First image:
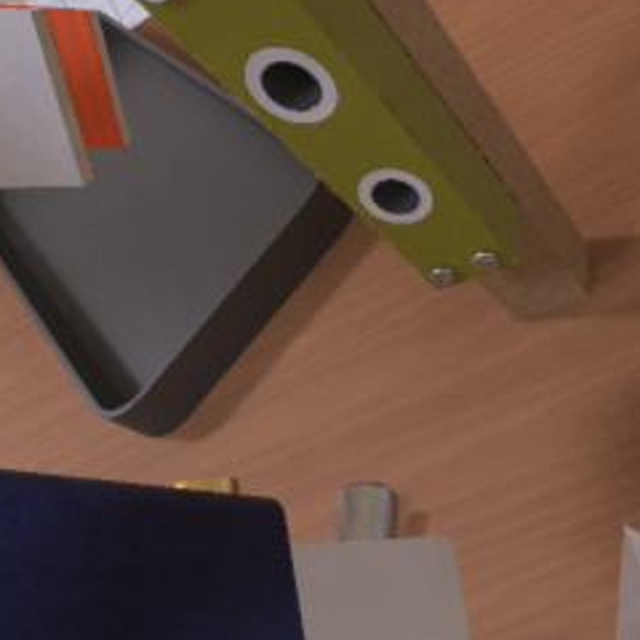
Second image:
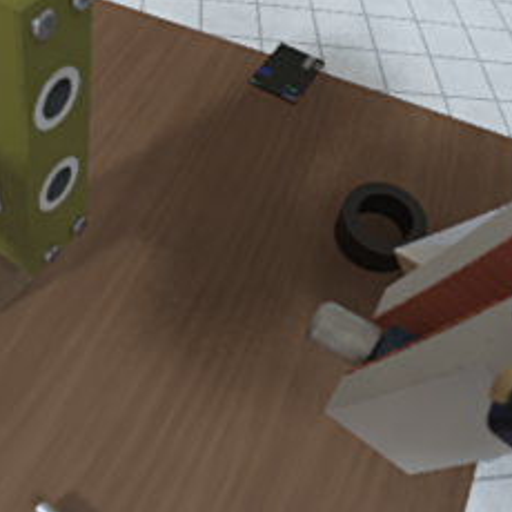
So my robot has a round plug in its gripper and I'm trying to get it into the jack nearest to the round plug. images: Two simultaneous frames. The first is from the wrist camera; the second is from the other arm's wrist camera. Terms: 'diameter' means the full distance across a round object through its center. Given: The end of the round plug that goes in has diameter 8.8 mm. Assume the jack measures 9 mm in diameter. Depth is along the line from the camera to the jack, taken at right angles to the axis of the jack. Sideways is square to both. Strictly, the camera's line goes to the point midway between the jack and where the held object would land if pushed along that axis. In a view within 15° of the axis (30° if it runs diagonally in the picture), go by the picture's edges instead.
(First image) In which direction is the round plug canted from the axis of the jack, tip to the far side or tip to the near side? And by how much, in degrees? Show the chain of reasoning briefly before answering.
If it were straight, the round plug would be seen about 67° from end-on
It's seen about 68° from end-on
Its back end leans 68 - 67 = 1° to the far side, so its tip points to the near side
=> 1 degree to the near side

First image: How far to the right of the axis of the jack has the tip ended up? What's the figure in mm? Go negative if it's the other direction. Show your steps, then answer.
Tip at (369, 488), jack at (395, 197)
Gap along the axis ≈ 60.8 mm
Pushed straight in, it lands at (386, 186)
Its miss has a component of 9.6 px left
Scale that way ≈ 5.66 px/mm
Offset = 9.6 / 5.66 = 1.7 mm
=> -1.7

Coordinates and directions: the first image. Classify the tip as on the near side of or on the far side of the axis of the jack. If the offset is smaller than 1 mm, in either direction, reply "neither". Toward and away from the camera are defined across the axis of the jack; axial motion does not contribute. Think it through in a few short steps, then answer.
The first image: tip at (369, 488), jack at (395, 197)
The second image: tip at (313, 318), jack at (59, 184)
Let g be the gap along the axis, d the offset away from the first image's camera, and s the offset to the right in the first image
s ≈ -1.7 mm
In the first image it looks 42.1 mm out along the axis: 0.72 g + 0.69 d + 0.01 s = 42.1
In the second image it looks -1.7 mm across the axis (down is positive): 0.95 d - 0.31 s = -1.7
Solving: g = 60.7 mm, d = -2.3 mm
=> Near side
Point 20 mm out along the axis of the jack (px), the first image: (391, 283)
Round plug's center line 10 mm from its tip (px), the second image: (357, 343)
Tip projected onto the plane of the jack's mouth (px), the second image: (59, 175)

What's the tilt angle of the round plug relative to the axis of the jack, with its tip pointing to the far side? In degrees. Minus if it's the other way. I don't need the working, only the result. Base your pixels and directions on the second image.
1
